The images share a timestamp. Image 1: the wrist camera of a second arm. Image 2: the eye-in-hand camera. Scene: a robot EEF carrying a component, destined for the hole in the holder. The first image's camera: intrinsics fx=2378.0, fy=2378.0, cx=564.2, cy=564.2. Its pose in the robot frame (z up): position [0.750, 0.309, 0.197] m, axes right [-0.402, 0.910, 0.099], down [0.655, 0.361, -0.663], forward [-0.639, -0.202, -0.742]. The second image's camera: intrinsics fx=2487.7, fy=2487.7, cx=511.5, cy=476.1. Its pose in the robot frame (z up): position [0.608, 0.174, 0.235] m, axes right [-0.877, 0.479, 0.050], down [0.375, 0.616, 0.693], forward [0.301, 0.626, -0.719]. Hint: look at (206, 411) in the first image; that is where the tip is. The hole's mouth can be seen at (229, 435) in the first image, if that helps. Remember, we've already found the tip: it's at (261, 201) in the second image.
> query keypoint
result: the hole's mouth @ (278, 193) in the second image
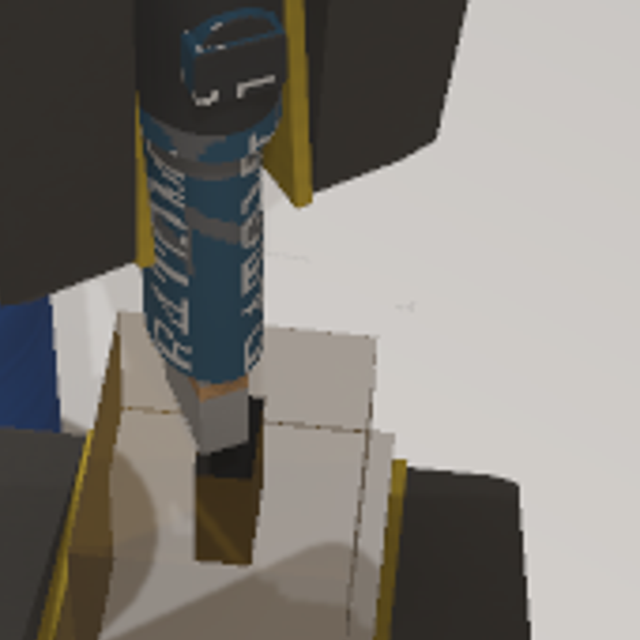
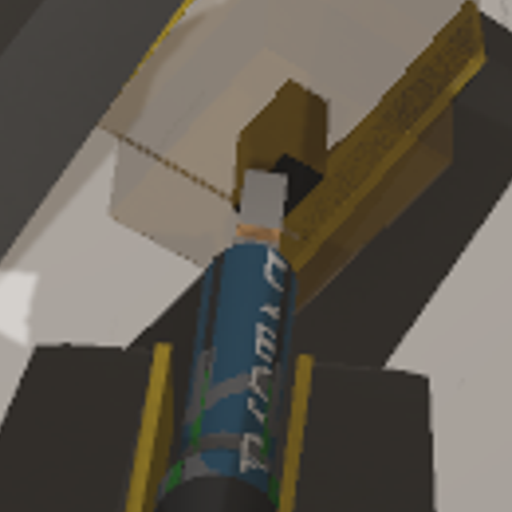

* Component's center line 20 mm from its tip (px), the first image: (199, 170)
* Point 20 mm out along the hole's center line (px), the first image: (228, 177)
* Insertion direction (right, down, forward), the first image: [-0.11, 0.61, 0.78]
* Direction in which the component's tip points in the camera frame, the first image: [-0.11, 0.55, 0.83]
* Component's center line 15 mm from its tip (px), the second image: (239, 368)
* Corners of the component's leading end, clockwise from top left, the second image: (246, 167), (287, 174), (277, 234), (236, 227)
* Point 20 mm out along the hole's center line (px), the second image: (264, 403)
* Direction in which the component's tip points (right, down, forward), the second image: [0.03, -0.78, 0.63]
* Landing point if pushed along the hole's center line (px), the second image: (263, 183)
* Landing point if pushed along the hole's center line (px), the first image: (206, 432)
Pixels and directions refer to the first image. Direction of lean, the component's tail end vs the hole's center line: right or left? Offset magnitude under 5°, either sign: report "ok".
ok
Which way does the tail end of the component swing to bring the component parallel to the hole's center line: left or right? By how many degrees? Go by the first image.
1° right
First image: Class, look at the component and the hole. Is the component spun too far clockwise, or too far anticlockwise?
anticlockwise
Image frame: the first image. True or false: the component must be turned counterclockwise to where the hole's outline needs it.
False
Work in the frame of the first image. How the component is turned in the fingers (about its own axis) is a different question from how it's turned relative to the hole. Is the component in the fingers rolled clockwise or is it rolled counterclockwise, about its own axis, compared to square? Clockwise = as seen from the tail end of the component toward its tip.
Clockwise
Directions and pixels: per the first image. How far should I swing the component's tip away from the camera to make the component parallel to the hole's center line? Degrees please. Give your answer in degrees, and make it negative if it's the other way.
-5
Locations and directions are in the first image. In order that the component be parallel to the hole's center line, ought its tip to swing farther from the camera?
No
